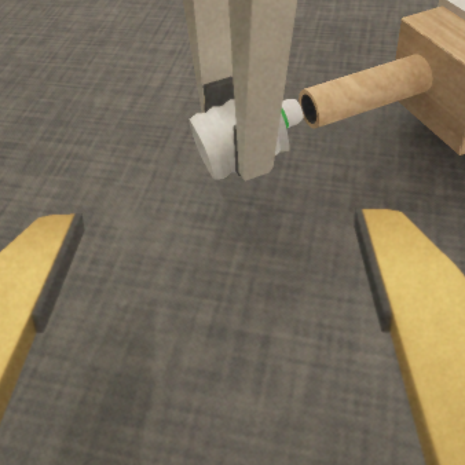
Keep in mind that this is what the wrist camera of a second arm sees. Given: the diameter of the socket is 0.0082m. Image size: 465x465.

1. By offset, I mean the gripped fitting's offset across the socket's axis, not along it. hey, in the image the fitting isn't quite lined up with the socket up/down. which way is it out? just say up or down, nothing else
up
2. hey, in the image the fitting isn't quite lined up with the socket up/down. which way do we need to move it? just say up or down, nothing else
down
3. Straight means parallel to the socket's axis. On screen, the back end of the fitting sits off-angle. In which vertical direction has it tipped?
Down
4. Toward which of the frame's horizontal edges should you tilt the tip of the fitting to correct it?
Toward the bottom edge
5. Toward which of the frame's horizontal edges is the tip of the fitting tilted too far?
Toward the top edge
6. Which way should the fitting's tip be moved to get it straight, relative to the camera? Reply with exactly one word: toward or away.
away
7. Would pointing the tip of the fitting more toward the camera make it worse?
Yes
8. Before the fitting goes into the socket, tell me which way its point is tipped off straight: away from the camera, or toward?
Toward
